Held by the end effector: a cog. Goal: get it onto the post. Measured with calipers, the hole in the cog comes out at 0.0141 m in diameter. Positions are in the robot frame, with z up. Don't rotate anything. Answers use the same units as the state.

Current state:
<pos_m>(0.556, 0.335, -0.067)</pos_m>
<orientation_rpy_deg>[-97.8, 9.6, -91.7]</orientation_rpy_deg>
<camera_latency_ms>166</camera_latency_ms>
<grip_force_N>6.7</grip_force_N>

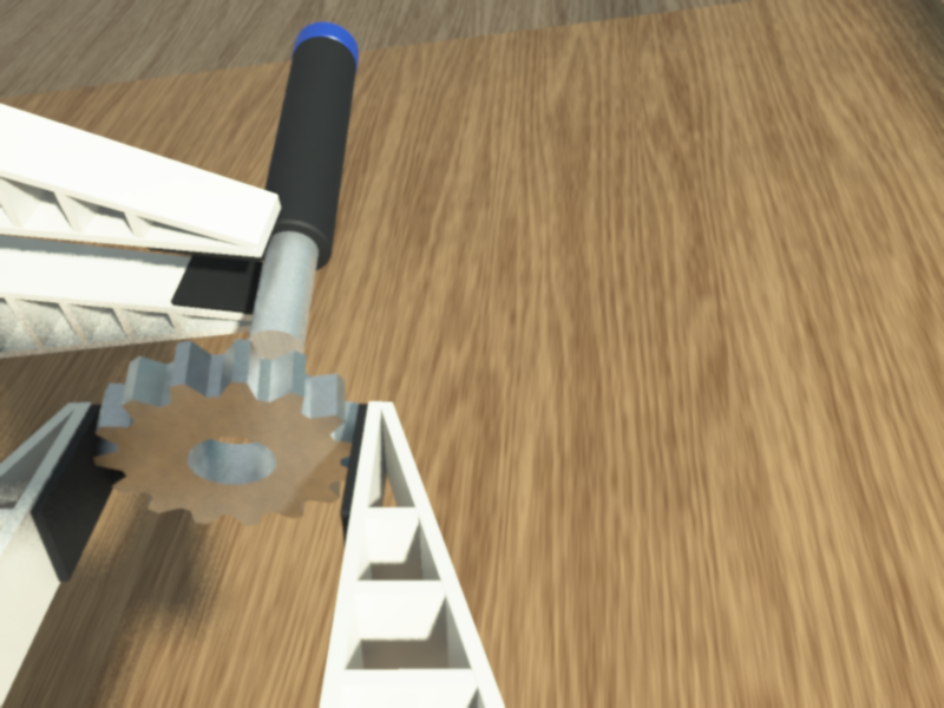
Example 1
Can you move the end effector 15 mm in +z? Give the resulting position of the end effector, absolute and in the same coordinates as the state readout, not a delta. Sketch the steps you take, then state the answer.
Now at (0.556, 0.335, -0.067)
Move by (0.000, 0.000, 0.015)
x: 0.556 + 0.000 = 0.556
y: 0.335 + 0.000 = 0.335
z: -0.067 + 0.015 = -0.052
Answer: (0.556, 0.335, -0.052)
